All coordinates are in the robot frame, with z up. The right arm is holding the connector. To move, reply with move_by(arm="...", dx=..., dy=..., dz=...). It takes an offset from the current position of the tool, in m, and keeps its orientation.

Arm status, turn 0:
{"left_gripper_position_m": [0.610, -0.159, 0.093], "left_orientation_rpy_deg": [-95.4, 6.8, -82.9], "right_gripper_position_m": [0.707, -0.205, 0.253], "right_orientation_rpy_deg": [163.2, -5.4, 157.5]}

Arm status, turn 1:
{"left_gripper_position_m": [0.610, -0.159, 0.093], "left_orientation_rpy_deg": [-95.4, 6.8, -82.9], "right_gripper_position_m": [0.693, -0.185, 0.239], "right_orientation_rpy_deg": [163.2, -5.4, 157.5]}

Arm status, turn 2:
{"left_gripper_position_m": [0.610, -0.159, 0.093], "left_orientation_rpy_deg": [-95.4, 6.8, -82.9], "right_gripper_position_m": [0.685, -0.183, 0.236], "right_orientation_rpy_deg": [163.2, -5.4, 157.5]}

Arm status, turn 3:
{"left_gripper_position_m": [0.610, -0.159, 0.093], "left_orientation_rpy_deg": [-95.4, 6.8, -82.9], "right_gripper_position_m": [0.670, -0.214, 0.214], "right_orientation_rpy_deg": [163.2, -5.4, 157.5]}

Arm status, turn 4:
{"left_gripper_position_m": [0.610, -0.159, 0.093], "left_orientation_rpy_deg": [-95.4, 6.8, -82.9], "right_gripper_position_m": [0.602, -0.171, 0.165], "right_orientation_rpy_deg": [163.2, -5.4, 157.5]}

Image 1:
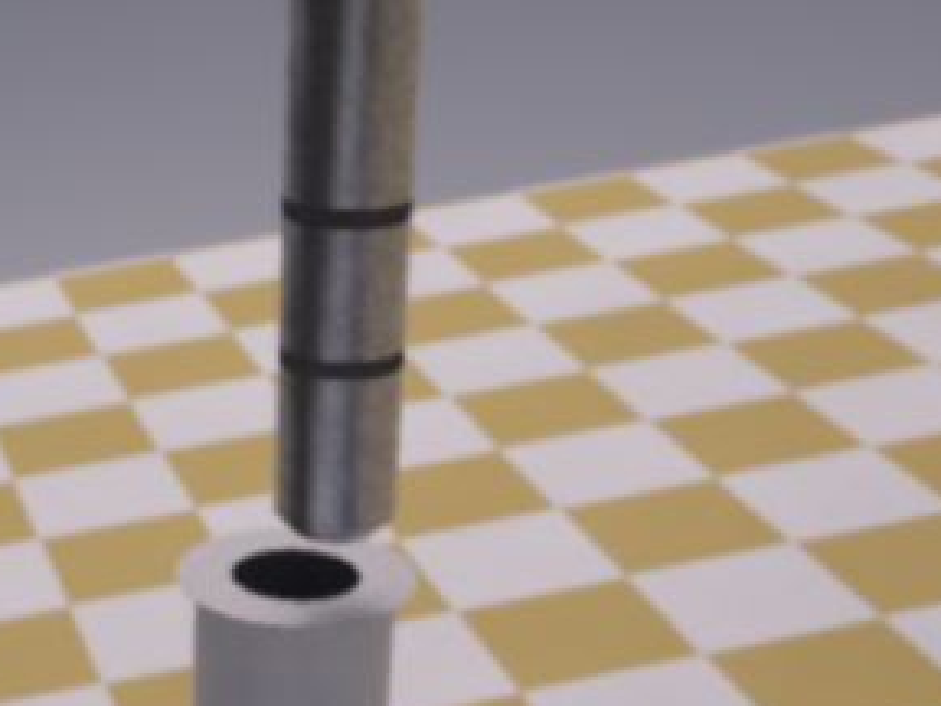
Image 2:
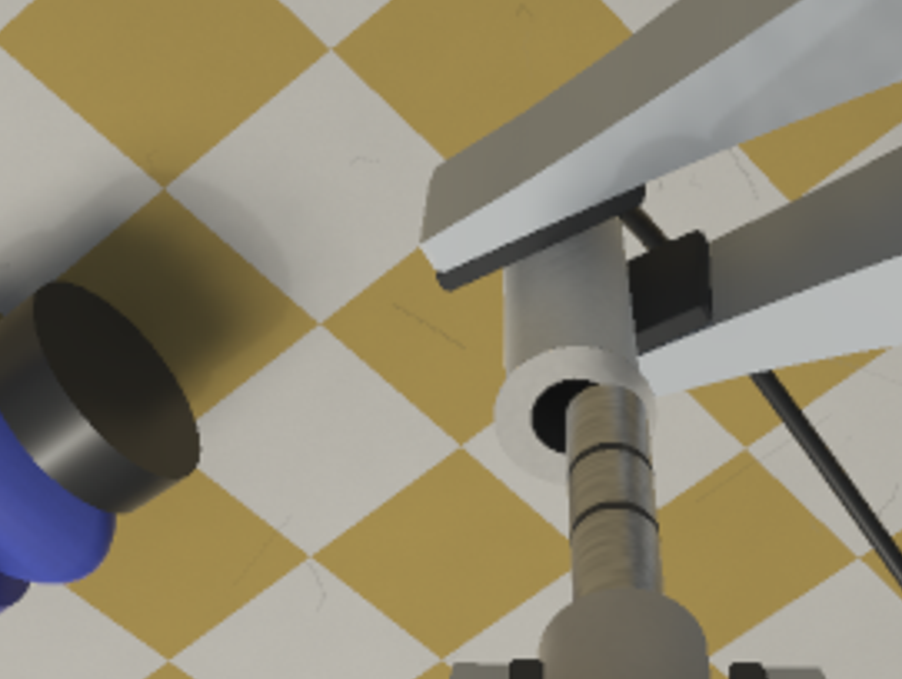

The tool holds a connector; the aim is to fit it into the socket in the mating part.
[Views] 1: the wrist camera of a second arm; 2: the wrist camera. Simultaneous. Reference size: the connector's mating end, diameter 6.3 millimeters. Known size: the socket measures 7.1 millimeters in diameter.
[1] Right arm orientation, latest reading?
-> [163.2, -5.4, 157.5]

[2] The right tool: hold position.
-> move_by(arm="right", dx=0.000, dy=0.000, dz=0.000)
